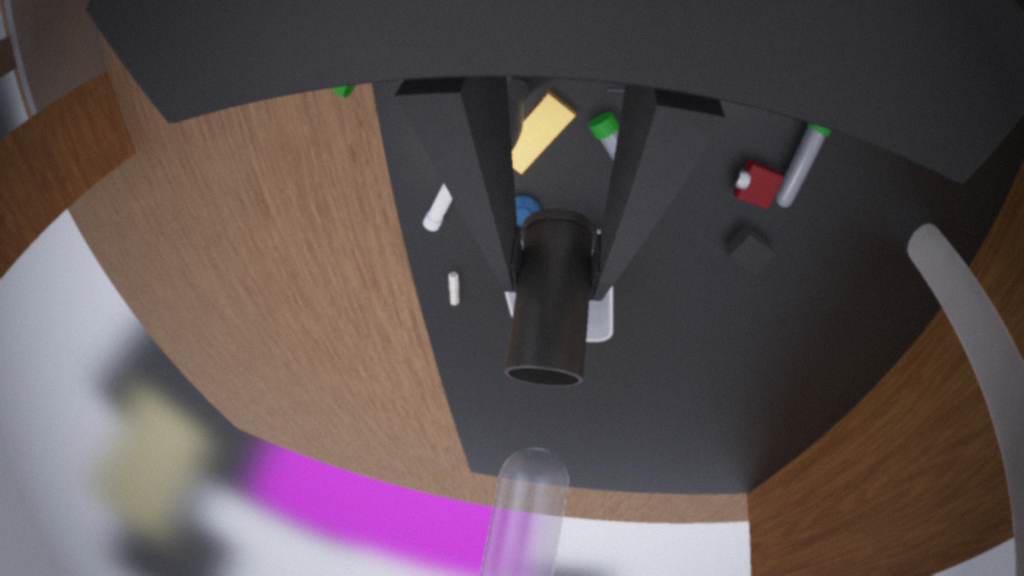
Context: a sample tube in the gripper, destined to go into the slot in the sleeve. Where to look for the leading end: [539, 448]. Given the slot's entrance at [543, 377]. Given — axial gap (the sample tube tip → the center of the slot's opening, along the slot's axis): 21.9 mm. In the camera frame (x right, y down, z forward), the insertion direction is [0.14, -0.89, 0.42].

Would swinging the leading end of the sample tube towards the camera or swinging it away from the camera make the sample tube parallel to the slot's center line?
towards
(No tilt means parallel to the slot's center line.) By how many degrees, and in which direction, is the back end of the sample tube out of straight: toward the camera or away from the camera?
4°, toward the camera
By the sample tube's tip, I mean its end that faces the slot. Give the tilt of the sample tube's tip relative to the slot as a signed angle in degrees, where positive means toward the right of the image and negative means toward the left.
+2°
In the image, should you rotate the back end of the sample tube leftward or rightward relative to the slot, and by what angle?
Rightward, 2°
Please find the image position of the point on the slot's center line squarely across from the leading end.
[534, 447]
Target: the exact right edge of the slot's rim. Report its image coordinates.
[578, 381]
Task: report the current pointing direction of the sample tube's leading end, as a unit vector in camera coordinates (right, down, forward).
[0.17, -0.86, 0.48]
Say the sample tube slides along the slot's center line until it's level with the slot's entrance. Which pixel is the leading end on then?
[547, 379]
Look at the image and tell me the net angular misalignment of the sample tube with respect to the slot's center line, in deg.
4°
